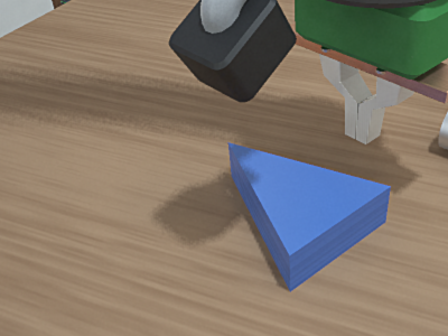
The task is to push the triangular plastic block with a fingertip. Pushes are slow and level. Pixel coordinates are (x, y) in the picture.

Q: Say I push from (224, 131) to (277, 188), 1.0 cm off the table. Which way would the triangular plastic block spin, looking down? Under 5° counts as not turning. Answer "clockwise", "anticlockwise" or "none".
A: anticlockwise
